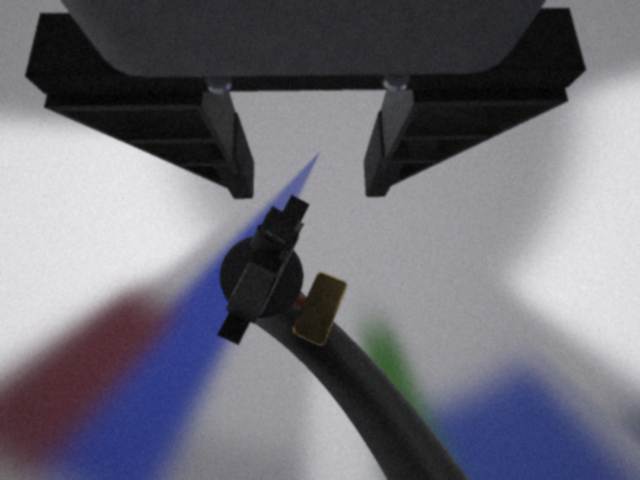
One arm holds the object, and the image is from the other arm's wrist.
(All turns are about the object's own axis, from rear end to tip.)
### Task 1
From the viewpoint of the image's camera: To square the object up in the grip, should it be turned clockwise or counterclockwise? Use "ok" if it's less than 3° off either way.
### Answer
Counterclockwise
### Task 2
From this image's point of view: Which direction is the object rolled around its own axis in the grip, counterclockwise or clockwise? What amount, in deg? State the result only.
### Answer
Clockwise, 5°
